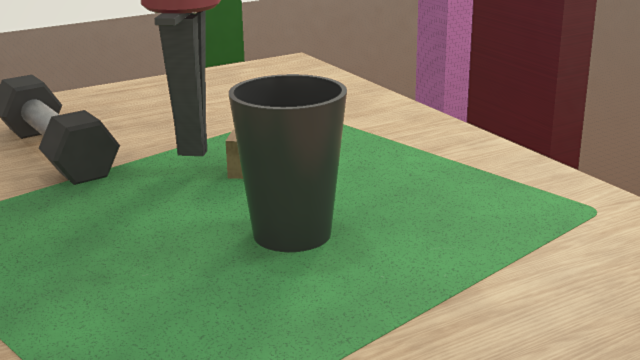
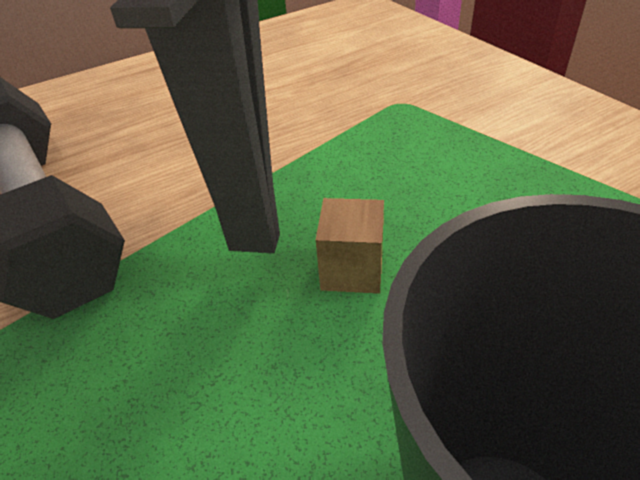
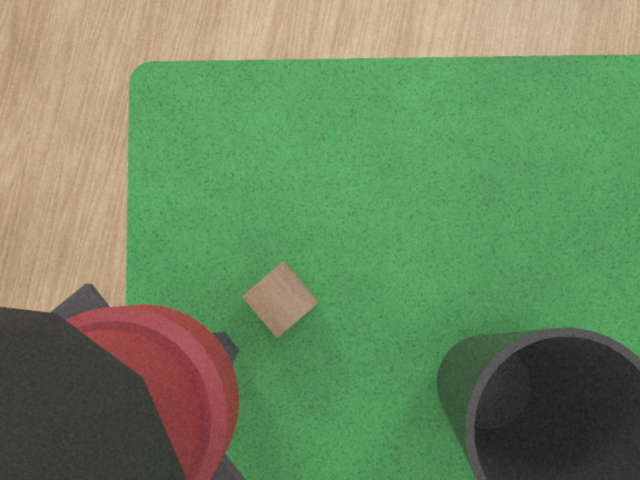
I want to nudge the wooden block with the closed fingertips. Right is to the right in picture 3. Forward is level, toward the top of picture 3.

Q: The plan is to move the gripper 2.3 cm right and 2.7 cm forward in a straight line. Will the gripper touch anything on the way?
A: Yes.
